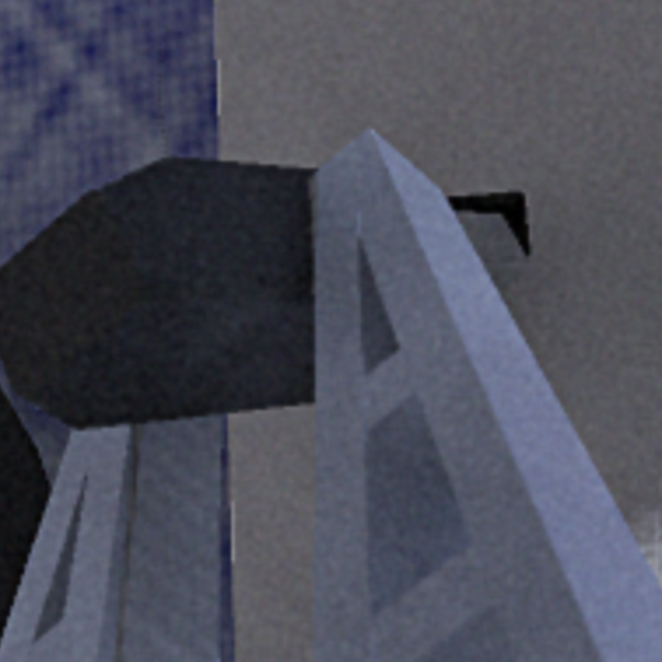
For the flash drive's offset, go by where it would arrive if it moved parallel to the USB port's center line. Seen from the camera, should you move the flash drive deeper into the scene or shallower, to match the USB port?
Deeper
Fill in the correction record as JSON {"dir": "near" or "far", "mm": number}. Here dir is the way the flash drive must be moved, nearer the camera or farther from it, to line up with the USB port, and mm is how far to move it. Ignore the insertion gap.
{"dir": "far", "mm": 1}
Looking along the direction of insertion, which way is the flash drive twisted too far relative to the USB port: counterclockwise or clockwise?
counterclockwise
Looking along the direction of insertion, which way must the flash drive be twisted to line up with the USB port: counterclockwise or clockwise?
clockwise
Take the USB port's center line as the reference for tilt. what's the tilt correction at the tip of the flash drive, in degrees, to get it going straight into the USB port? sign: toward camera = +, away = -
-2°
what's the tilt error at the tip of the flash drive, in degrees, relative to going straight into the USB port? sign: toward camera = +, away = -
+2°
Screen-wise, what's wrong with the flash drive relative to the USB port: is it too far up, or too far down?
It's too far down on the screen.
